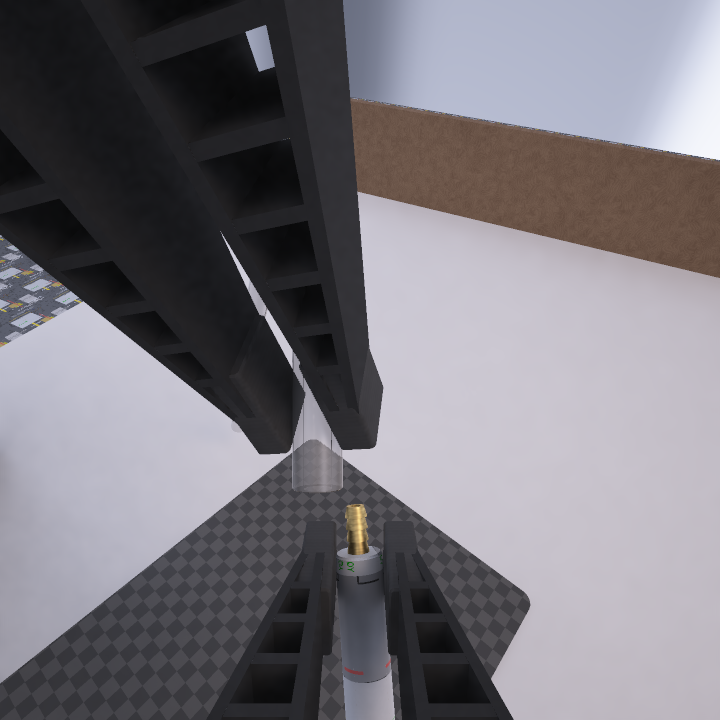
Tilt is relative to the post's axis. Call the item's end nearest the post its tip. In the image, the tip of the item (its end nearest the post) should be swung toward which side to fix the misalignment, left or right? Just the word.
right
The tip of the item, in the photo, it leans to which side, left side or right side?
left
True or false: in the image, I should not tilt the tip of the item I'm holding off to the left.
True
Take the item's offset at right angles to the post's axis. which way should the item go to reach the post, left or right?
right
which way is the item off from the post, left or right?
left
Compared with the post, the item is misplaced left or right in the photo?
Left
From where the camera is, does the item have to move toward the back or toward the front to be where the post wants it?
back
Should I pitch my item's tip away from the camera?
No.
